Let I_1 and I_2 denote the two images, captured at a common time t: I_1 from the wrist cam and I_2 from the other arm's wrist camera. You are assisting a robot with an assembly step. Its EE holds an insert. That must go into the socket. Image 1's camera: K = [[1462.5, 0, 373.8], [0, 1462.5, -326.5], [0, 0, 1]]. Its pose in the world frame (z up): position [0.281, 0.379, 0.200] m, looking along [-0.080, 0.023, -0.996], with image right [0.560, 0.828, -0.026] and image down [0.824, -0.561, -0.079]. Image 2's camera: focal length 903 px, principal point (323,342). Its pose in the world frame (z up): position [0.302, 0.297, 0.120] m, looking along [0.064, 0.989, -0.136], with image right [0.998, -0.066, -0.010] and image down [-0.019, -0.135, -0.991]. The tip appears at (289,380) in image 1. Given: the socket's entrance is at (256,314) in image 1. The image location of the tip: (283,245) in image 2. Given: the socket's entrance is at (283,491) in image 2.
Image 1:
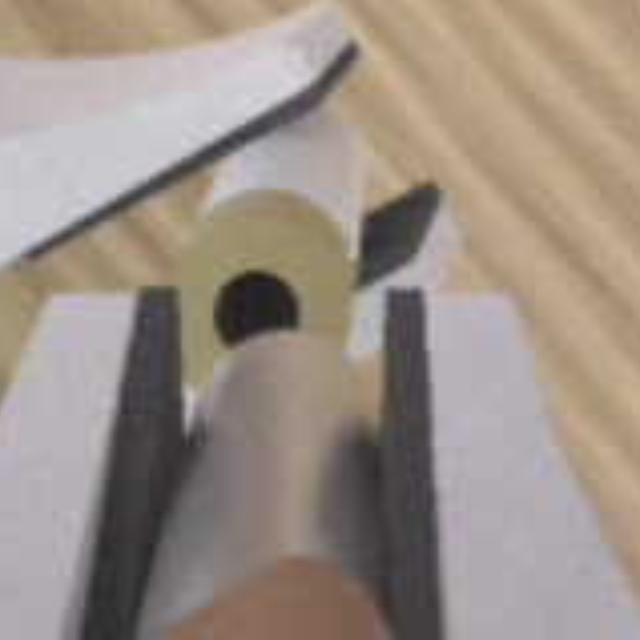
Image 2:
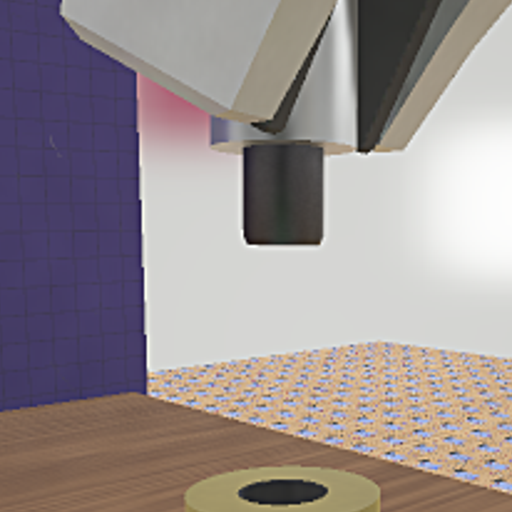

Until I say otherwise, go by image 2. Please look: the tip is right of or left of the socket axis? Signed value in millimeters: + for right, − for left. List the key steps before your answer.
Tip at (283,245), socket at (283,491)
Gap along the axis ≈ 15.2 mm
Pushed straight in, it lands at (287,475)
Its miss has a component of 4.3 px right
Scale that way ≈ 15.51 px/mm
Offset = 4.3 / 15.51 = 0.3 mm
Answer: 0.3

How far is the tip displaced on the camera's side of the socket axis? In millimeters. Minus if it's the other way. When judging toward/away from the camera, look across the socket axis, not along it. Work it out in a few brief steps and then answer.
Image 2: tip at (283,245), socket at (283,491)
Image 1: tip at (289,380), socket at (256,314)
Let g be the gap along the axis, d the offset away from image 2's camera, and s the offset to the right in image 2
s ≈ 0.3 mm
In image 2 it looks 15.6 mm out along the axis: 0.96 g + 0.28 d = 15.6
In image 1 it looks 2.6 mm out along the axis: 0.33 g - 0.71 d + 0.63 s = 2.6
Solving: g = 15.2 mm, d = 3.7 mm
Answer: -3.7

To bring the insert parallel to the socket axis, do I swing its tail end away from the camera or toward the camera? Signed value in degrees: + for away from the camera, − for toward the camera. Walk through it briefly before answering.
If it were straight, the insert would be seen about 89° from end-on
It's seen about 91° from end-on
Its tail end leans 91 - 89 = 2° away from the camera, so its tip points toward the camera
Answer: -2
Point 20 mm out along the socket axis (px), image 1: (218,454)
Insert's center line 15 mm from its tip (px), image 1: (276,516)
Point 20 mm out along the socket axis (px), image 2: (277,164)
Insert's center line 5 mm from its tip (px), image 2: (283,166)
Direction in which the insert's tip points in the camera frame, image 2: [-0.01, 1.00, 0.09]
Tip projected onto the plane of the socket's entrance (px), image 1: (307,286)
